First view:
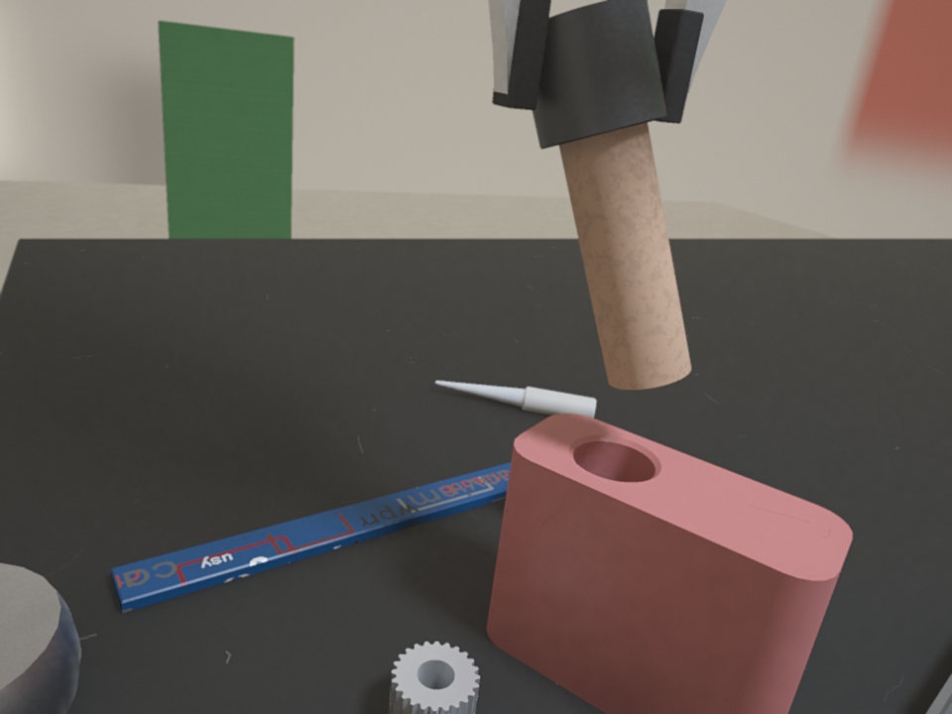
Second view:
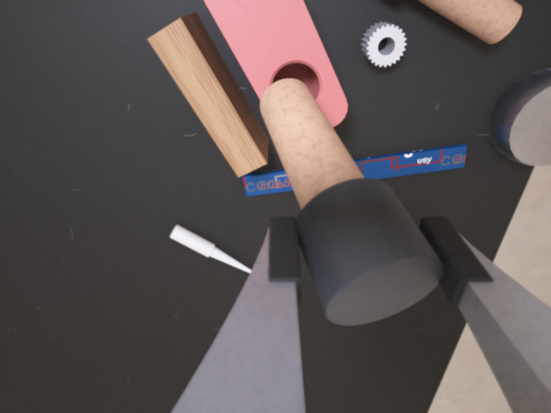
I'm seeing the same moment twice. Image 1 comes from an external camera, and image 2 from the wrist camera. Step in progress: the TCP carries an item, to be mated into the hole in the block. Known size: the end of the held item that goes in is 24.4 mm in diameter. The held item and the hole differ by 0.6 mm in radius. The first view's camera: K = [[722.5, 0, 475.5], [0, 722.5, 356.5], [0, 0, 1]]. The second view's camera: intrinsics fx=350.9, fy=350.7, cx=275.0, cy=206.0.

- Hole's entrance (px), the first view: [614, 457]
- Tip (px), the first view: [649, 374]
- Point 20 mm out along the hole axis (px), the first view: [627, 399]
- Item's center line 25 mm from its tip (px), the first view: [633, 294]
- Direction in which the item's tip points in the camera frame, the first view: [0.24, 0.94, 0.25]
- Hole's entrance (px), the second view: [295, 88]
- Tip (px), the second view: [285, 103]
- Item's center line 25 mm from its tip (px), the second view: [301, 135]
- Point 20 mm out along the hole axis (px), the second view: [297, 99]
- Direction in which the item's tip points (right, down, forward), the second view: [-0.26, -0.72, 0.65]
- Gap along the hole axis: 27.8 mm
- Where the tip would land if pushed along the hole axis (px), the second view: [284, 88]
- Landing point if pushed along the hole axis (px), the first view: [631, 455]
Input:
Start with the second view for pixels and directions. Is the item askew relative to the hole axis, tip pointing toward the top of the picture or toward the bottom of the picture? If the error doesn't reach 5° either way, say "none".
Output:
Up
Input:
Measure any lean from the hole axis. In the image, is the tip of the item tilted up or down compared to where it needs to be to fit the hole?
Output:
up
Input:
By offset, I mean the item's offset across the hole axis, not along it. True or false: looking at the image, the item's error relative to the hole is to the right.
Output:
False
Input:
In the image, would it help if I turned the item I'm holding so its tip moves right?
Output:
Yes
